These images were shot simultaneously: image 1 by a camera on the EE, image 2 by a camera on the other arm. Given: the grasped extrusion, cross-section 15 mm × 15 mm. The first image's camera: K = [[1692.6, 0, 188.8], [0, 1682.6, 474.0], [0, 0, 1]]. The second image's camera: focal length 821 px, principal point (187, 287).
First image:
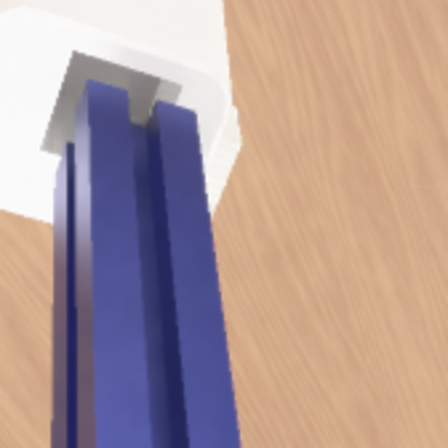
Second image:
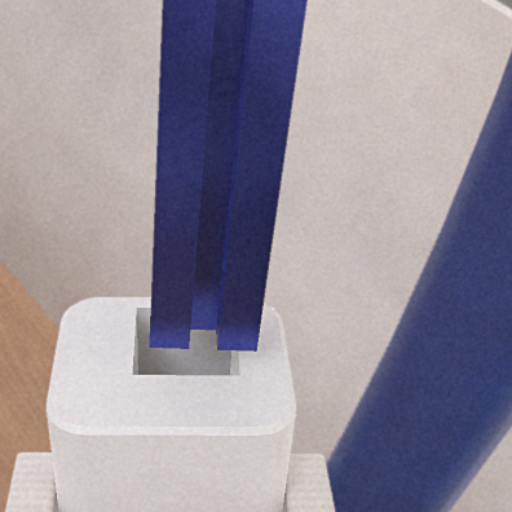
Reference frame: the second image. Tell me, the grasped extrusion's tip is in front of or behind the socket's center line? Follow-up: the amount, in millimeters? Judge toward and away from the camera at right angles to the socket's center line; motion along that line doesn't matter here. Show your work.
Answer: The second image: tip at (201, 315), socket at (185, 340)
The first image: tip at (124, 143), socket at (110, 118)
Let g be the gap along the axis, d the offset away from the second image's camera, and s the offset to the right in the second image
s ≈ 2.2 mm
In the second image it looks 3.7 mm out along the axis: 0.76 g + 0.65 d - 0.01 s = 3.7
In the first image it looks 3.3 mm out along the axis: 0.42 g - 0.86 d + 0.28 s = 3.3
Solving: g = 5.3 mm, d = -0.5 mm
Answer: In front, 0.5 mm
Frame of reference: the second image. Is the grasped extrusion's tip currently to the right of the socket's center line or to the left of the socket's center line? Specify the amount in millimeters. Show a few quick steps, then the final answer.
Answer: Tip at (201, 315), socket at (185, 340)
Gap along the axis ≈ 5.3 mm
Pushed straight in, it lands at (200, 342)
Its miss has a component of 14.9 px to the right
Scale that way ≈ 6.66 px/mm
Offset = 14.9 / 6.66 = 2.2 mm
Answer: Right, 2.2 mm
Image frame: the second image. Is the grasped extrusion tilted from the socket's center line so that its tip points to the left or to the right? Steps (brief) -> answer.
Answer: Tip at (201, 315)
30 mm back along its center line: (218, 128)
If it were straight, that would be at (208, 127)
The difference has a component of 9.6 px to the right
At about 8.06 px/mm, that's 9.6 / 8.06 = 1.2 mm
Its back end leans asin(1.2 / 30) = 2° that way, so its tip points to the left
Answer: Left
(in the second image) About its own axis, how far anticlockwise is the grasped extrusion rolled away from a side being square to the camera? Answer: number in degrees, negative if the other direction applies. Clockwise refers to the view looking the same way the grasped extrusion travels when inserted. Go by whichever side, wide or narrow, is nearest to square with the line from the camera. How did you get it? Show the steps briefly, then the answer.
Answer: Across its tip, its midline runs from (150, 313) to (252, 317)
Square to the camera, that would run from (150, 310) to (252, 319)
So it's rolled about 5° anticlockwise
Answer: 5
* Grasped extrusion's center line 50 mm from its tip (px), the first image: (136, 353)
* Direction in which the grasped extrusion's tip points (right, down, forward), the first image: [-0.06, -0.62, 0.78]
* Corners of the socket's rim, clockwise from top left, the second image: (136, 307), (234, 308), (240, 375), (132, 375)
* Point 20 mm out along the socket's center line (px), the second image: (188, 228)
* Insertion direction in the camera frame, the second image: [-0.02, 0.80, 0.60]
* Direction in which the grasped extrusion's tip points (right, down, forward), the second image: [-0.06, 0.79, 0.61]
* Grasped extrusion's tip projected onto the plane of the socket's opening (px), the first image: (124, 126)
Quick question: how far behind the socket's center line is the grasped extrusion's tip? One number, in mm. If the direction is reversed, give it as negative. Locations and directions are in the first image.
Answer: 1.2
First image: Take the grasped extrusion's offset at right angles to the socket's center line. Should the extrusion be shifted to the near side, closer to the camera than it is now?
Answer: Yes
